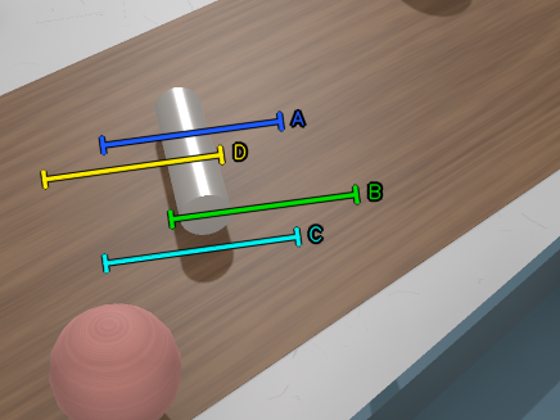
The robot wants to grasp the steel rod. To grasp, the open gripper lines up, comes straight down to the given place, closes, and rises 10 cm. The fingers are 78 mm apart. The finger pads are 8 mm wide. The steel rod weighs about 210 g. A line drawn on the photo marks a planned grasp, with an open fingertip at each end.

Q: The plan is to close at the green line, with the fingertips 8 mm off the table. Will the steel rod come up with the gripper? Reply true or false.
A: false
